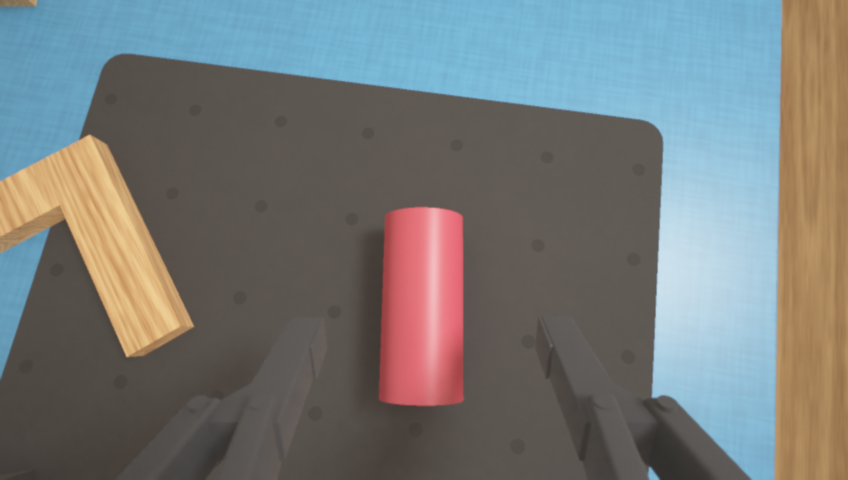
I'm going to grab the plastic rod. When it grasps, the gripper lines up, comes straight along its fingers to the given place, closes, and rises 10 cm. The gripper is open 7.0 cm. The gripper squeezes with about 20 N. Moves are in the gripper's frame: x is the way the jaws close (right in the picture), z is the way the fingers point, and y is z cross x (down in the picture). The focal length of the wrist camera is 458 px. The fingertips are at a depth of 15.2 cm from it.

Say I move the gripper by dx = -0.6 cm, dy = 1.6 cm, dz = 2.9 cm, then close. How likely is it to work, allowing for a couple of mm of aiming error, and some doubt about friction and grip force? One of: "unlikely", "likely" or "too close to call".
unlikely

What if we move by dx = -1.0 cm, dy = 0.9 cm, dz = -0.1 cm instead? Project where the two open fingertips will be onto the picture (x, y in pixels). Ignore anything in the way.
(297, 356) and (504, 355)

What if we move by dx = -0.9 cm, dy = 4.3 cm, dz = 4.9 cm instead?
(336, 349) and (485, 349)

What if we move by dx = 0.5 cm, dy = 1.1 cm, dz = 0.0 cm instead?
(342, 360) and (547, 359)

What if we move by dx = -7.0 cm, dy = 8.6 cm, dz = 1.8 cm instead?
(196, 472) and (353, 472)

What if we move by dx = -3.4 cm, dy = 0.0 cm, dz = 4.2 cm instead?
(265, 274) and (432, 274)

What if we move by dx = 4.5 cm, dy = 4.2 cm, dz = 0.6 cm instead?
(456, 416) and (642, 416)

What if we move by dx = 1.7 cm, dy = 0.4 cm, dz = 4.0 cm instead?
(386, 285) and (555, 284)

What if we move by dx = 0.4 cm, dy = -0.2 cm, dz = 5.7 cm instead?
(361, 255) and (518, 254)
